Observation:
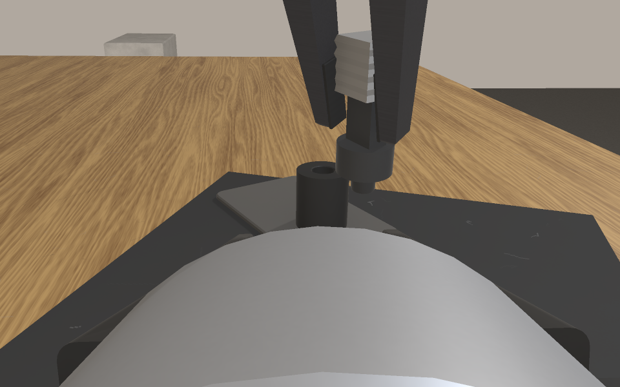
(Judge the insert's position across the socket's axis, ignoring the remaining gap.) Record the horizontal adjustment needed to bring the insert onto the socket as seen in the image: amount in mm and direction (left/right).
17 mm left

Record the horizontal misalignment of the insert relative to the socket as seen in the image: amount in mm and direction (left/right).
17 mm right

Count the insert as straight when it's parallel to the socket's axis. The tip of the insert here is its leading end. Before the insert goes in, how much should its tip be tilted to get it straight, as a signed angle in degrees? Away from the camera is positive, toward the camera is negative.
-5°

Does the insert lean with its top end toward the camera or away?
toward

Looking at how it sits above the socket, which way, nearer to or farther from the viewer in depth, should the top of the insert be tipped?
Away from the viewer

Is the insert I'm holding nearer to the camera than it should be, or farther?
It's nearer than it should be.

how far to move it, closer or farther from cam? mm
farther, 26 mm
